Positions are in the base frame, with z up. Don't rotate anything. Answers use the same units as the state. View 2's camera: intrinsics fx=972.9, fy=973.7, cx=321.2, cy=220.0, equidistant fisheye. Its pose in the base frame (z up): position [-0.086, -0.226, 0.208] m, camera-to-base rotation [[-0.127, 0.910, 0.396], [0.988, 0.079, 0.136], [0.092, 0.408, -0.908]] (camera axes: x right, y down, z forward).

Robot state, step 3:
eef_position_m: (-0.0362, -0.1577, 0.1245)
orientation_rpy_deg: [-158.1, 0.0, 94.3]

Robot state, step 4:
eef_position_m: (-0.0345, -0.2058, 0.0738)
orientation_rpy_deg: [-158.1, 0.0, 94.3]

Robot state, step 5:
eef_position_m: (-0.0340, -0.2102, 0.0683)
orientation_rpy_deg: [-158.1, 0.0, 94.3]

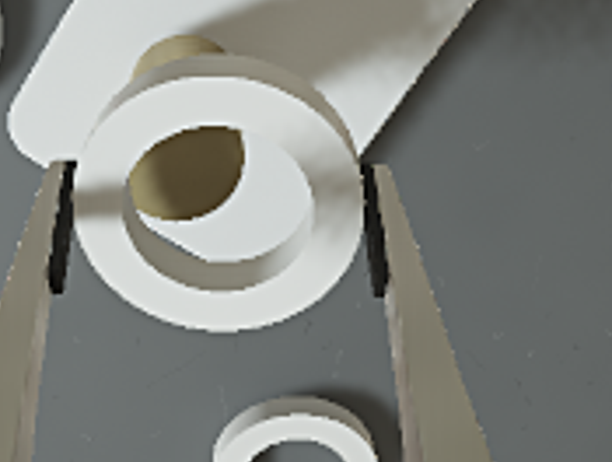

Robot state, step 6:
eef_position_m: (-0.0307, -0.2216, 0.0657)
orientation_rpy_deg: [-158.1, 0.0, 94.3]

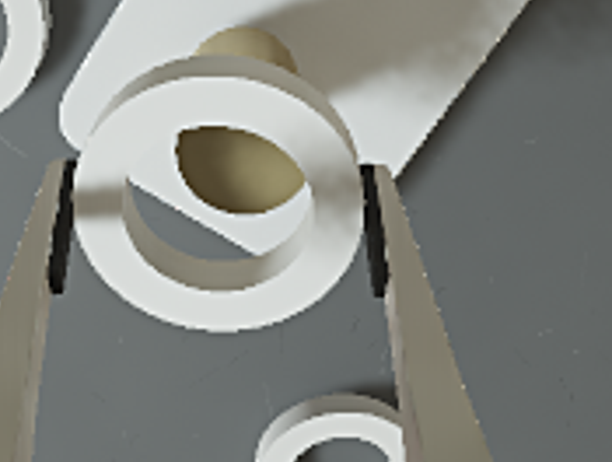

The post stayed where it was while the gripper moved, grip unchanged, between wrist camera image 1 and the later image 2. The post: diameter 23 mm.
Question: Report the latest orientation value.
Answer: [-158.1, 0.0, 94.3]

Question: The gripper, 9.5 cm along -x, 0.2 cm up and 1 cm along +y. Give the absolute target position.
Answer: (-0.1257, -0.2116, 0.0677)

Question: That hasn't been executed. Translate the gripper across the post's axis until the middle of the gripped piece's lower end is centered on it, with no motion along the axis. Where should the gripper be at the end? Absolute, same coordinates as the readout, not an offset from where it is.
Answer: (-0.0340, -0.2178, 0.0657)

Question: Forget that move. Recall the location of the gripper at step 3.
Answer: (-0.0362, -0.1577, 0.1245)
